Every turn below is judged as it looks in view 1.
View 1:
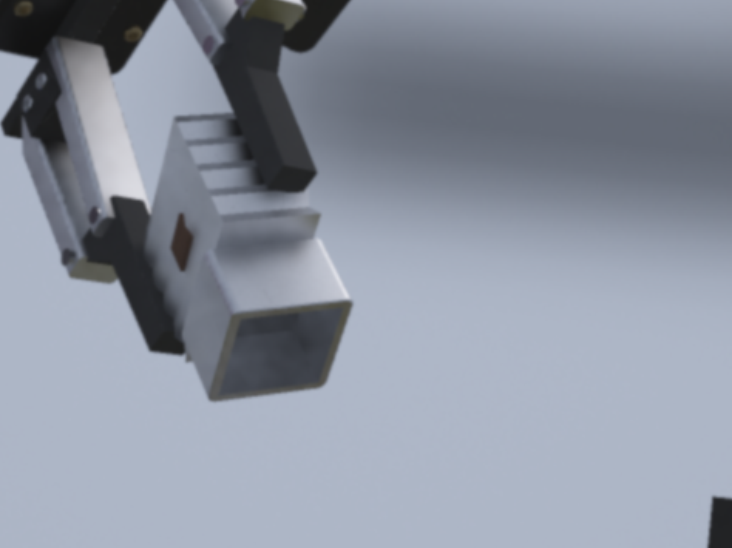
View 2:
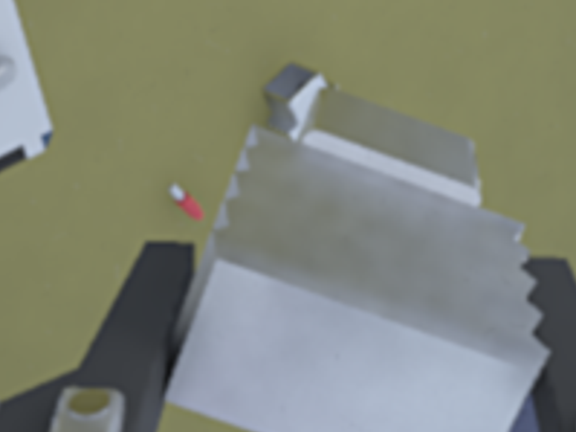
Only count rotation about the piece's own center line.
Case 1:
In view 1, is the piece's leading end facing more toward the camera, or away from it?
toward
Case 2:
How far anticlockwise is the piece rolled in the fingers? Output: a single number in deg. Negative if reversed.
18.2
